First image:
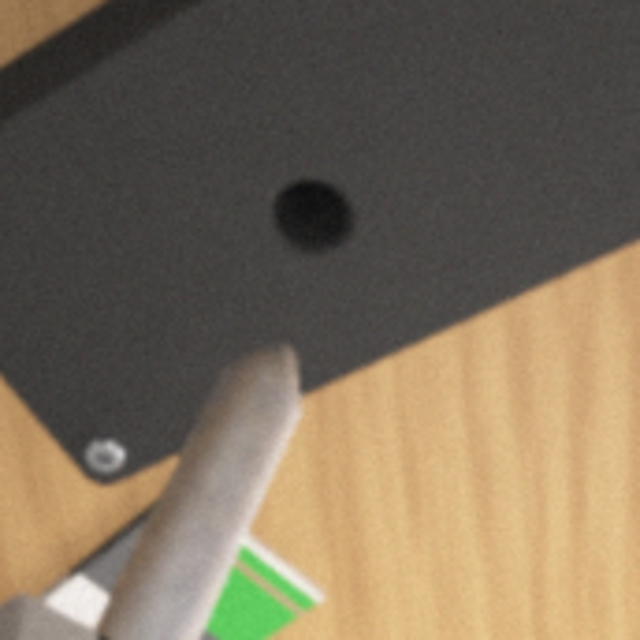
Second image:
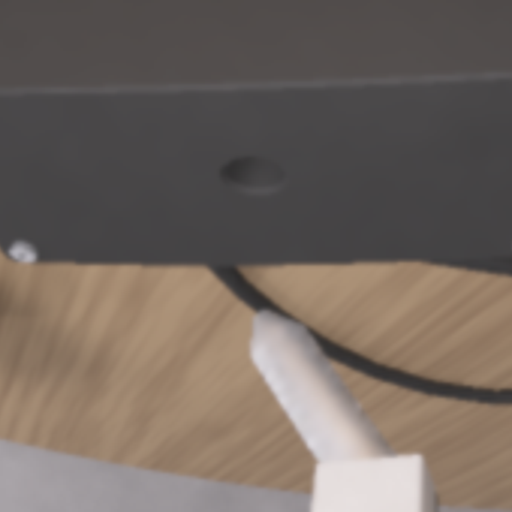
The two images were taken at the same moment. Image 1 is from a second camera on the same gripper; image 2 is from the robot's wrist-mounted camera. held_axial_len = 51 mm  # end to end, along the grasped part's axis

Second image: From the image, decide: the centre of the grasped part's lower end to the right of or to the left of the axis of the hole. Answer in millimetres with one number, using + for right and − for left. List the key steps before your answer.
Leading end at [261, 316], hole at [254, 176]
Gap along the axis ≈ 21.3 mm
Pushed straight in, it lands at [270, 179]
Its miss has a component of 15.9 px right
Scale that way ≈ 7.1 px/mm
Offset = 15.9 / 7.1 = 2.2 mm
Final answer: 2.2

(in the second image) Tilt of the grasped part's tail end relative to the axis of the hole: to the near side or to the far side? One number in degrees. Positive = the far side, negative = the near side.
-14

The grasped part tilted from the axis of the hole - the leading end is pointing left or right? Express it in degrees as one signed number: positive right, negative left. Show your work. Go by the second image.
Leading end at [261, 316]
20 mm back along its center line: [340, 434]
If it were straight, that would be at [254, 463]
The difference has a component of 83.9 px right
At about 8.44 px/mm, that's 83.9 / 8.44 = 9.9 mm
Its tail end leans asin(9.9 / 20) = 30° that way, so its leading end points left
Final answer: -30

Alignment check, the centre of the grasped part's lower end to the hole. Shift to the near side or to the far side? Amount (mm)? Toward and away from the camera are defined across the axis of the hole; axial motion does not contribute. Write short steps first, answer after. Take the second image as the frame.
The second image: leading end at [261, 316], hole at [254, 176]
The first image: leading end at [282, 348], hole at [310, 216]
Let g be the gap along the axis, d the offset away from the second image's camera, and s the offset to the right in the second image
s ≈ 2.2 mm
In the second image it looks 18.3 mm out along the axis: 0.85 g + 0.53 d - 0.01 s = 18.3
In the first image it looks 12.3 mm out along the axis: 0.56 g - 0.76 d + 0.34 s = 12.3
Solving: g = 21.3 mm, d = 0.5 mm
Final answer: 0.5 mm to the near side
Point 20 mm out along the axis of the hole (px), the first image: [306, 337]
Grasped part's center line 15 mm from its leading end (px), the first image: [211, 495]
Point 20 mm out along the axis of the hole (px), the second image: [245, 305]
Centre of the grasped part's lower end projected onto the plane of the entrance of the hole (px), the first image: [289, 218]
